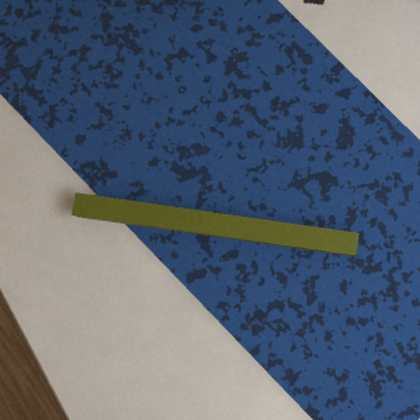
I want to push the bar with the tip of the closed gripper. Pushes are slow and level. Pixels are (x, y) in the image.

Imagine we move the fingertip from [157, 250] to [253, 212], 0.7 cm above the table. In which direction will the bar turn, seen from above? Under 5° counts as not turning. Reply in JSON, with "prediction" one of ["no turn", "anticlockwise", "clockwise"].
{"prediction": "no turn"}
